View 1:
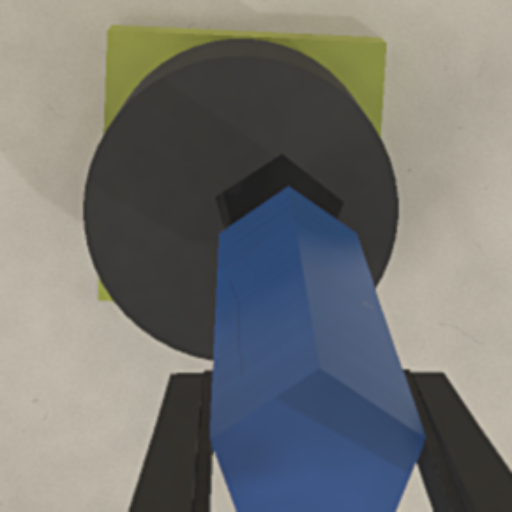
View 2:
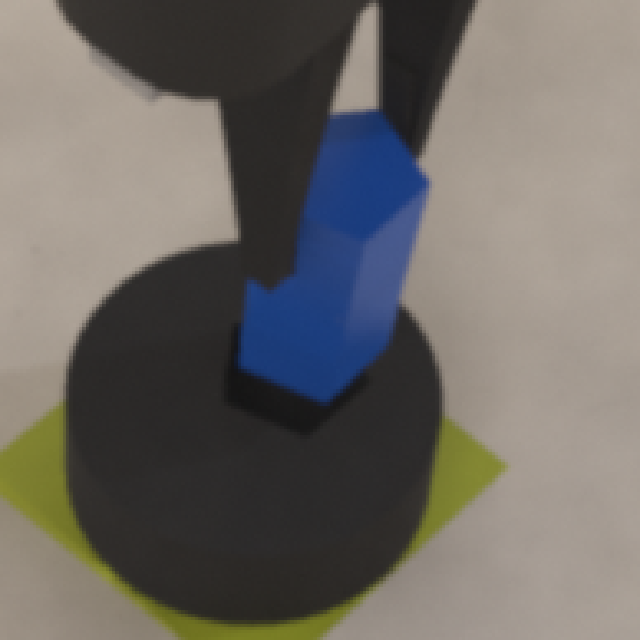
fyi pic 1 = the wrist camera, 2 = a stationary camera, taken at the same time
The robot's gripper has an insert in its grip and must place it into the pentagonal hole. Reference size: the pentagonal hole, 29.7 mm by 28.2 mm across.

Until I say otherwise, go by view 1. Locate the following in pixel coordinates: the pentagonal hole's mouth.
(278, 220)
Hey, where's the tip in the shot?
(287, 254)
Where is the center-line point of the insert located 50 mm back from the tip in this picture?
(313, 444)
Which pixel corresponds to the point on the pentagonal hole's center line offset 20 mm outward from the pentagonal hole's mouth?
(284, 260)
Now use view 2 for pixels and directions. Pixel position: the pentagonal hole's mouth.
(291, 370)
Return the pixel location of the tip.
(307, 335)
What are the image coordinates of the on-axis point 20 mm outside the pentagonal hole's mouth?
(297, 310)
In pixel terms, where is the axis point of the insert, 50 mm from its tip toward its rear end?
(341, 185)
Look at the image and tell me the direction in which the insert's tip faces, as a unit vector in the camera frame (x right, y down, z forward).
[-0.14, 0.55, 0.82]
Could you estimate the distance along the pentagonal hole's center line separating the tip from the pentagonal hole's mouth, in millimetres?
12.8 mm
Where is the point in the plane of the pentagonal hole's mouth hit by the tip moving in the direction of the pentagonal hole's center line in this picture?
(303, 373)
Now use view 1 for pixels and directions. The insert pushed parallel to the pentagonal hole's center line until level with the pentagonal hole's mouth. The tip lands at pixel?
(283, 228)
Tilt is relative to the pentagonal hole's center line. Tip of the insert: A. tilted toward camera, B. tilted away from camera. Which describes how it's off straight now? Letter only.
A
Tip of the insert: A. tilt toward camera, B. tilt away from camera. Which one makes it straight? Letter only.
B
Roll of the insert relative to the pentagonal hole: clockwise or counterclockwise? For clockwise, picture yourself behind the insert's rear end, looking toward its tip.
counterclockwise
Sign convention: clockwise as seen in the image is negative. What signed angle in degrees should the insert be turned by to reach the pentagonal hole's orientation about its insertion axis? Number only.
-2.5
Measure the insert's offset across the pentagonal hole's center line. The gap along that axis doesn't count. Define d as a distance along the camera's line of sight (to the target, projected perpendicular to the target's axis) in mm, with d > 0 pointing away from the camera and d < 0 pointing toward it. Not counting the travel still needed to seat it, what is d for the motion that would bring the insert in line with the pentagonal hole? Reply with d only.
-2.2
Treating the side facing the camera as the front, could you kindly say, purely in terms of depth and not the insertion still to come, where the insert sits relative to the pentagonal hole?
Behind it
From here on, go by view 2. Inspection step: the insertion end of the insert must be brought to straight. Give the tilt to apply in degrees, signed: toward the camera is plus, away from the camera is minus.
2.5°
